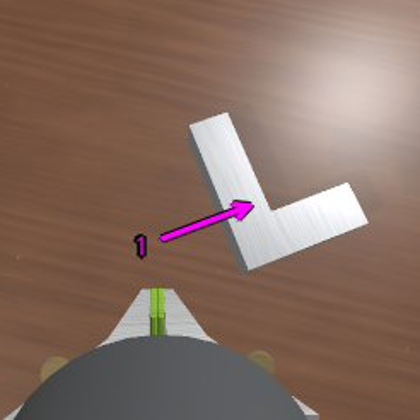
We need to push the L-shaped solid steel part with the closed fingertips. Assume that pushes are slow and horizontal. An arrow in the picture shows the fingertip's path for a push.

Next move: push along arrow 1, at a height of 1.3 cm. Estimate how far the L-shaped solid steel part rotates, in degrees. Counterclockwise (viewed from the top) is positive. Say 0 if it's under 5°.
0

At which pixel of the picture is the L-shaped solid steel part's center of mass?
[261, 202]

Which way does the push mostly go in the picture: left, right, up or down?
right

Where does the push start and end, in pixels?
From [162, 238] to [249, 206]
